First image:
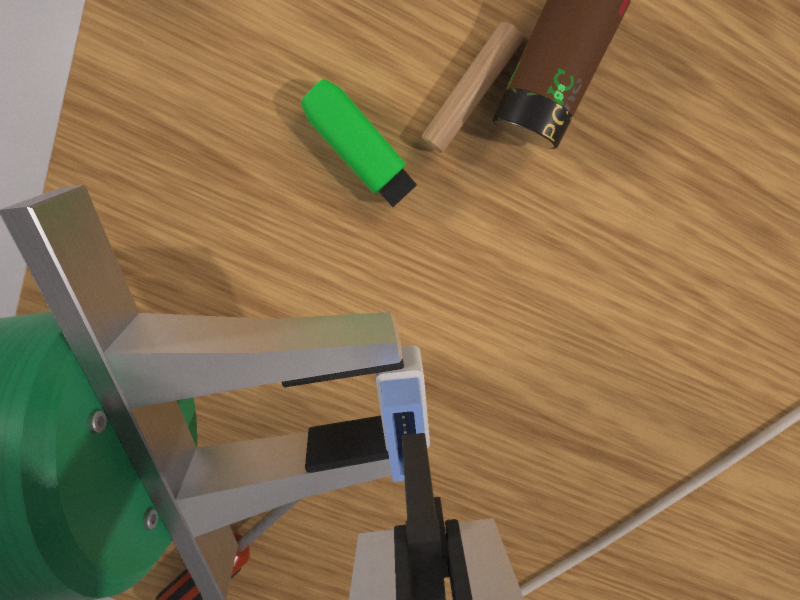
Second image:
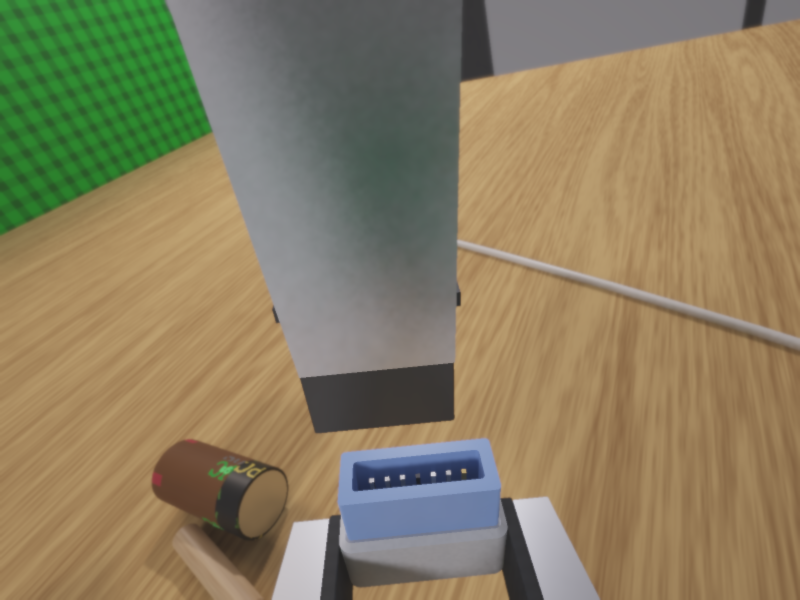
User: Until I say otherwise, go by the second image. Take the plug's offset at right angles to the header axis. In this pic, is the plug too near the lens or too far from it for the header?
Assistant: Too far

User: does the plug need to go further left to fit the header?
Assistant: no

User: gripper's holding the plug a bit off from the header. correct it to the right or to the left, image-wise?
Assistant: to the right

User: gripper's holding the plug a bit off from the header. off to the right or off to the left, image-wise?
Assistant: to the left
